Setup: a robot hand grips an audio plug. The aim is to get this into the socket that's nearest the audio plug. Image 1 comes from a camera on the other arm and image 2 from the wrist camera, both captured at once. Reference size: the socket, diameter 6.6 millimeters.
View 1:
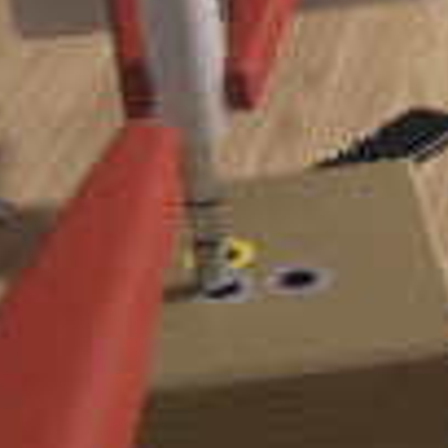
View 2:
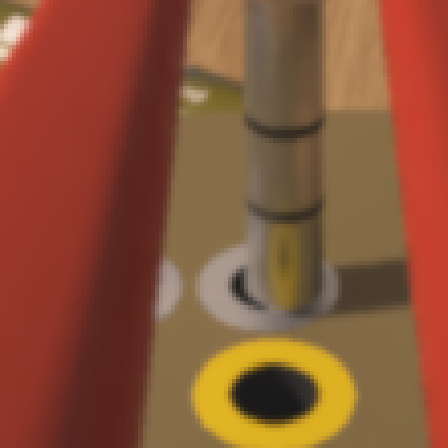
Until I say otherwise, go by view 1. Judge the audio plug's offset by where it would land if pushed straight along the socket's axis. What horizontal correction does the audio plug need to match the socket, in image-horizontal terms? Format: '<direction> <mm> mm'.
right 1.3 mm

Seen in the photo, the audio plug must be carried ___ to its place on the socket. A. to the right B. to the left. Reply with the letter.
A

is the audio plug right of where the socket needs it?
no

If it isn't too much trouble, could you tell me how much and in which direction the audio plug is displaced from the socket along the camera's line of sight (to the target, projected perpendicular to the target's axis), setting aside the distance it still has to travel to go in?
1.6 mm away from the camera

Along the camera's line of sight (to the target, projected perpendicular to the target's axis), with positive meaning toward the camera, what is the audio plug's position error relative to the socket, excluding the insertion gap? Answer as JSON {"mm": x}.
{"mm": -1.6}
